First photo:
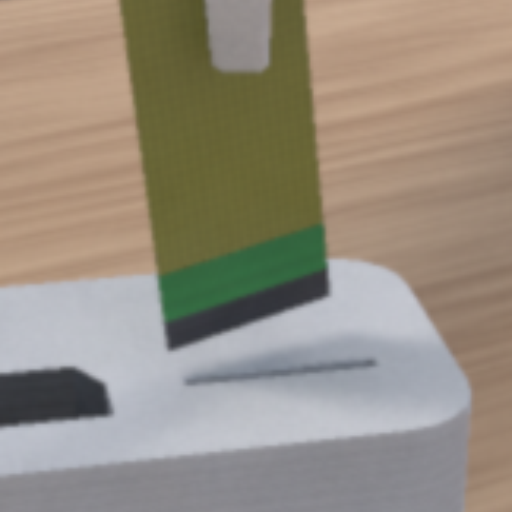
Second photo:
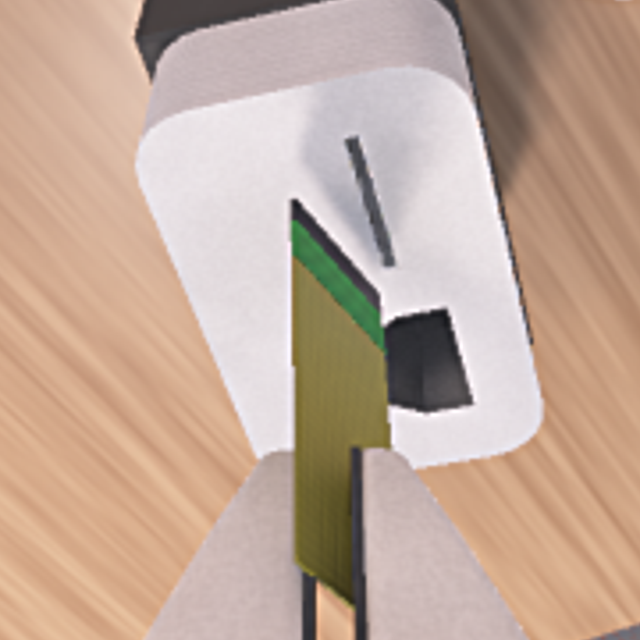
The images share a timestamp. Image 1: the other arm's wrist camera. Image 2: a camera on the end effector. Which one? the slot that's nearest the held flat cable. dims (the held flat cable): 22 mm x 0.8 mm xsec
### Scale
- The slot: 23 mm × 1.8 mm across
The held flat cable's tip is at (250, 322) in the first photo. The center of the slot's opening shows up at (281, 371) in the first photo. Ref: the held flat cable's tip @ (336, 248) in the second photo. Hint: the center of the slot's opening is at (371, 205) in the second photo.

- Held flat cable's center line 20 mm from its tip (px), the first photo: (233, 169)
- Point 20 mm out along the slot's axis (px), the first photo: (282, 217)
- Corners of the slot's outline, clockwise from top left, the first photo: (184, 377), (373, 358), (377, 365), (187, 384)
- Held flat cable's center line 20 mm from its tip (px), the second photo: (343, 373)
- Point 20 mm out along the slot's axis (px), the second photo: (378, 314)
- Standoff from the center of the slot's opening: 4 mm
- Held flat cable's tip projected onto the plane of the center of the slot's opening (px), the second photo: (336, 228)
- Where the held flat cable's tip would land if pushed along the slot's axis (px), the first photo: (250, 351)
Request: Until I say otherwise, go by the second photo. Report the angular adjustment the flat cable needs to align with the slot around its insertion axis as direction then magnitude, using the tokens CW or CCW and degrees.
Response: CW 17
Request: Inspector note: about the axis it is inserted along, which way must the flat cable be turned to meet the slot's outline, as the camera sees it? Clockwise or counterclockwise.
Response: clockwise
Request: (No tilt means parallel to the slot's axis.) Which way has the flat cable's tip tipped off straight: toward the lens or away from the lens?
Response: Toward the lens, by 6°.
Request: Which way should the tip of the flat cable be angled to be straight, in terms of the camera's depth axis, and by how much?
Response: Away from the camera, 6°
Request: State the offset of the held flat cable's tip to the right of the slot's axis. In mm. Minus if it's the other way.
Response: -5
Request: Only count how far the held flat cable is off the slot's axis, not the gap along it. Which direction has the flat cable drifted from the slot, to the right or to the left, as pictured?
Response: It has drifted to the left.
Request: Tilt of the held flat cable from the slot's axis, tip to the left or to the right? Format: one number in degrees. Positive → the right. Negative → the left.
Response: -1
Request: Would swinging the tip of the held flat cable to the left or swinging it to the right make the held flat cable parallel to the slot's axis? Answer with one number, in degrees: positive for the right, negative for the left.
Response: 1
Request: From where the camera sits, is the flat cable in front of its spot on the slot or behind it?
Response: behind
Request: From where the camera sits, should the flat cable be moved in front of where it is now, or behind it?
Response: in front
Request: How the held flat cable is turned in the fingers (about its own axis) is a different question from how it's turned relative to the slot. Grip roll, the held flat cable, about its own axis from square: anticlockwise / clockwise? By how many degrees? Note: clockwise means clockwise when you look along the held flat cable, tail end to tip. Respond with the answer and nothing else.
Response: Anticlockwise, 30°
